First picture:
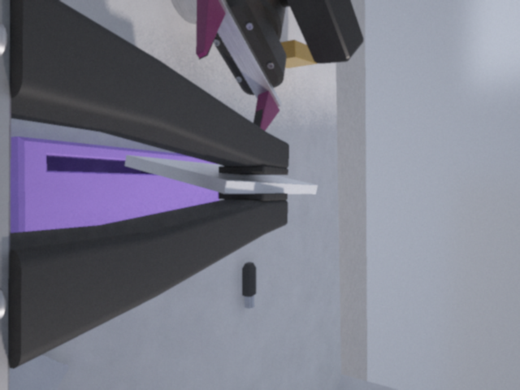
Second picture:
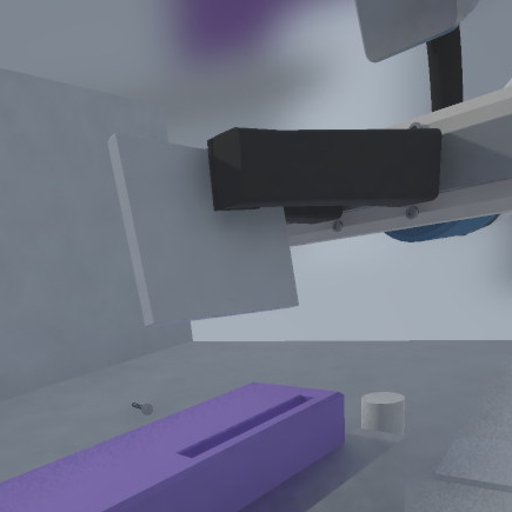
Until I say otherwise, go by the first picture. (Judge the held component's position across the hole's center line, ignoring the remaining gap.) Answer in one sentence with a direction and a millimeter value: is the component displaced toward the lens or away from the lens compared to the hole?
It is displaced 6.6 mm away from the lens.

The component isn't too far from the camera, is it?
Yes, it is.

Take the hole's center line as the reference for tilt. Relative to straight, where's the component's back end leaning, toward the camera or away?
It's leaning toward the camera.

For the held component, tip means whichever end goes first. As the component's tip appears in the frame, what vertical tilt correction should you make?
Tip tilted down

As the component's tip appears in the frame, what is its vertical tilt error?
Tip tilted up

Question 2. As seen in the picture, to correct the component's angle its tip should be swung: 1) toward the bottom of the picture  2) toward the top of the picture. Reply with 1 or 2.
1
